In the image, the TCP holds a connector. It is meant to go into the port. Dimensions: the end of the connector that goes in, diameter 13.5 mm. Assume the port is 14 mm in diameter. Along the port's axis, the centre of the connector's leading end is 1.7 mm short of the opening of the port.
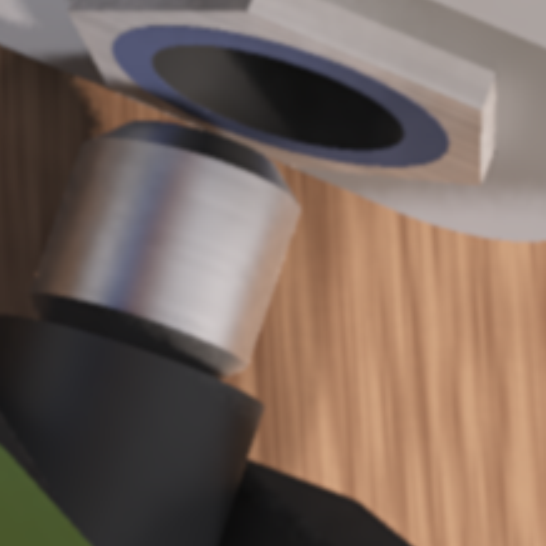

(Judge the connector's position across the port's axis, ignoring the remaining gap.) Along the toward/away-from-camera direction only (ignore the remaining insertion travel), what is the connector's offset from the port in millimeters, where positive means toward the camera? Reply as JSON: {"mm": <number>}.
{"mm": -9.2}

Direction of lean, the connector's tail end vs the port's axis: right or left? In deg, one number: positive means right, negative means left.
2.4

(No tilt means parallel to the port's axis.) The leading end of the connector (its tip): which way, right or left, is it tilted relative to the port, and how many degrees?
Left, 2.4°
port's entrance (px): (274, 98)
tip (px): (198, 149)
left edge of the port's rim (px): (151, 59)
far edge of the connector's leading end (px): (192, 166)
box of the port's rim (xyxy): [151, 43, 404, 150]
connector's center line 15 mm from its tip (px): (119, 378)
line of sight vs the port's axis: 72.9 degrees
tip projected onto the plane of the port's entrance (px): (208, 124)
